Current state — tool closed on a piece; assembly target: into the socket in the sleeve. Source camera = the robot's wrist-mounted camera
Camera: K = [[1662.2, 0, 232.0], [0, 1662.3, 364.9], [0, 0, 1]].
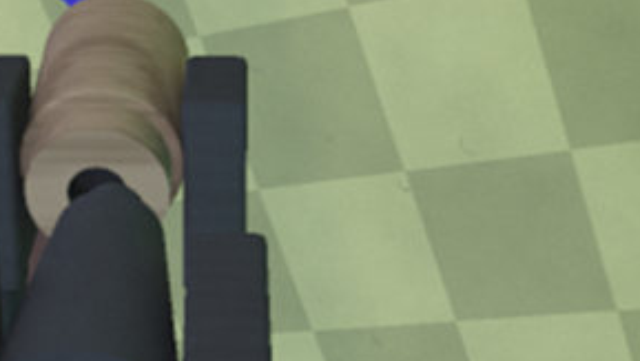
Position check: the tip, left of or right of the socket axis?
Right

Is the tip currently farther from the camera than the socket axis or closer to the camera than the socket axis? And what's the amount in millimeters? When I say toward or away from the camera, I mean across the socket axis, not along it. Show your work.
Tip at (114, 208), socket at (97, 194)
Gap along the axis ≈ 14.3 mm
Pushed straight in, it lands at (122, 148)
Its miss has a component of 49.0 px closer to the camera
Scale that way ≈ 7.48 px/mm
Offset = 49.0 / 7.48 = 6.6 mm
Answer: Closer, 6.6 mm

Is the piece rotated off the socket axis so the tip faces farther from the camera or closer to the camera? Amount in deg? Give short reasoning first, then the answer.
Tip at (114, 208)
20 mm back along its center line: (98, 310)
If it were straight, that would be at (101, 308)
The difference has a component of 2.5 px farther from the camera
At about 8.35 px/mm, that's 2.5 / 8.35 = 0.3 mm
Its back end leans asin(0.3 / 20) = 1° that way, so its tip points closer to the camera
Answer: Closer, 1 deg

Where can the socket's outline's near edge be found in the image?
(101, 167)

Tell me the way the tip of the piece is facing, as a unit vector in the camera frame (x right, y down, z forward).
[0.02, -0.58, 0.81]
